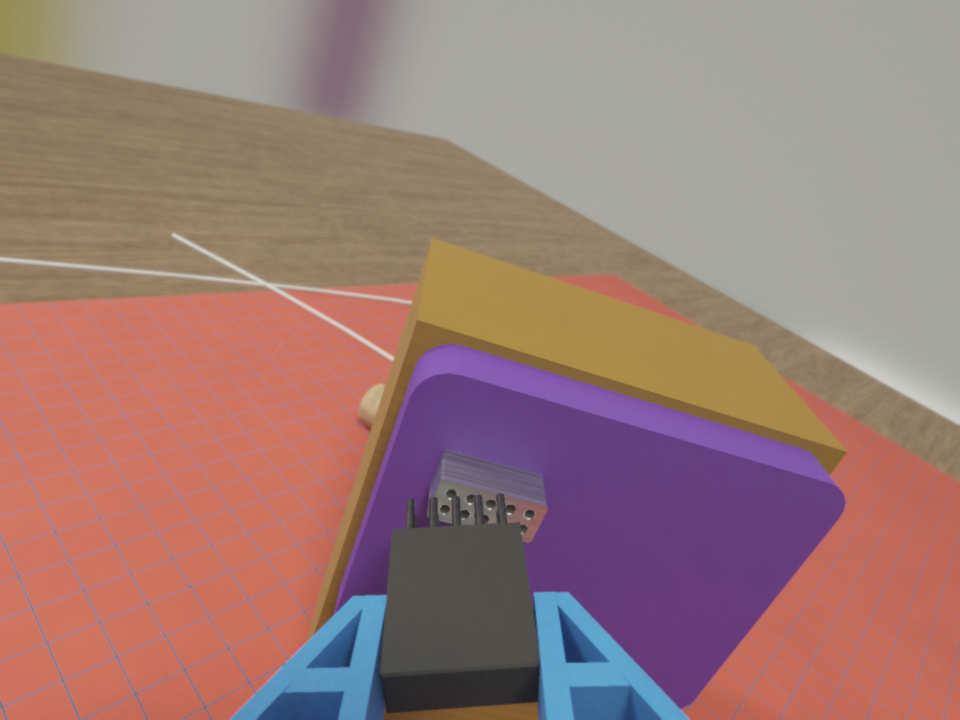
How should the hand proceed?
Tilt the held connector's tail end 3° left and 3° to the near side, pivoting on its tip. Roll it 20° clockwise, as seen from its tail end. Move the held connector 5 mm right and 5 mm to the far side. Then guide it straight in.
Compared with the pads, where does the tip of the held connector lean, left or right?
left
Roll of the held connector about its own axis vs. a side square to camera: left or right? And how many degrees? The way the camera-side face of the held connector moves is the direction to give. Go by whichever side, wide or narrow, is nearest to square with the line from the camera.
1° left
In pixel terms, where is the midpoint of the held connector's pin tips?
(456, 506)
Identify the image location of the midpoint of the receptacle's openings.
(487, 512)
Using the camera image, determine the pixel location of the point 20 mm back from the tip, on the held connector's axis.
(459, 616)
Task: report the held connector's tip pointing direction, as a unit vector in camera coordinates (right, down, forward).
[-0.07, -0.52, 0.85]
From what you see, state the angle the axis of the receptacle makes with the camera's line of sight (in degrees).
42
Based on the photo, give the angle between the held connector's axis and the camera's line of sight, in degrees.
45
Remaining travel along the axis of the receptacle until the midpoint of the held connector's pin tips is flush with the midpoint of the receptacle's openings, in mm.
4 mm
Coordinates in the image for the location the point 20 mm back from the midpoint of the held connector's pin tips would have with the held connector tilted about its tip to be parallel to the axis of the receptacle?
(452, 610)
